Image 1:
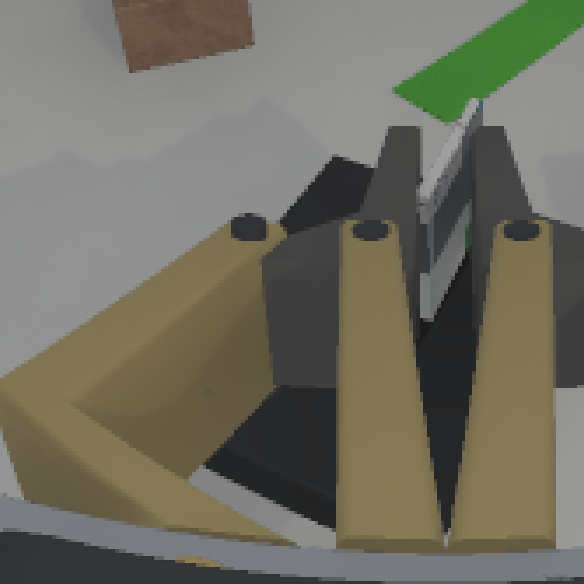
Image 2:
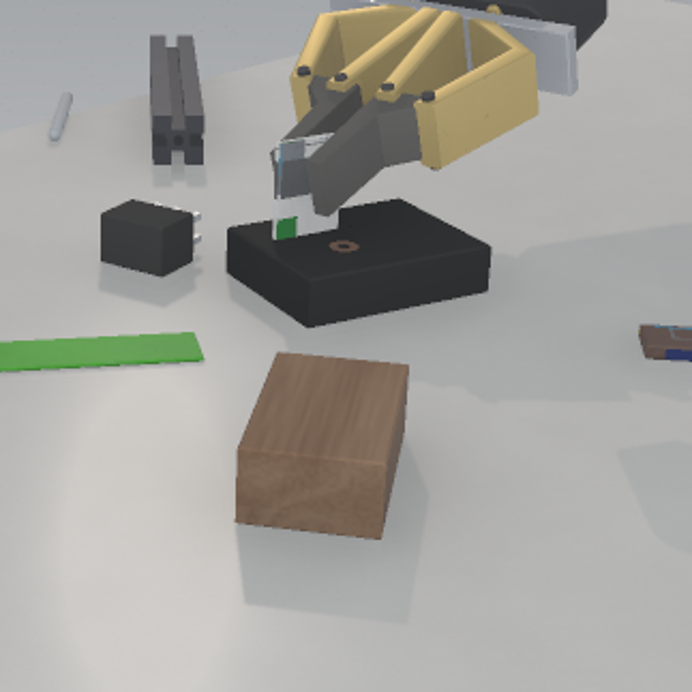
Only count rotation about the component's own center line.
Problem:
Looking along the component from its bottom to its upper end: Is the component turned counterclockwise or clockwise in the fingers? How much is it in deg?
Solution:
Counterclockwise, 20.9°
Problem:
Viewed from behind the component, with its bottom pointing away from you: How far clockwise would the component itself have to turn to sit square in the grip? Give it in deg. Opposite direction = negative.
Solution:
-20.9
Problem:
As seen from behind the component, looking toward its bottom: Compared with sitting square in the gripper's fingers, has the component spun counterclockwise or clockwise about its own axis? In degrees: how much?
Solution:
Clockwise, 20.9°
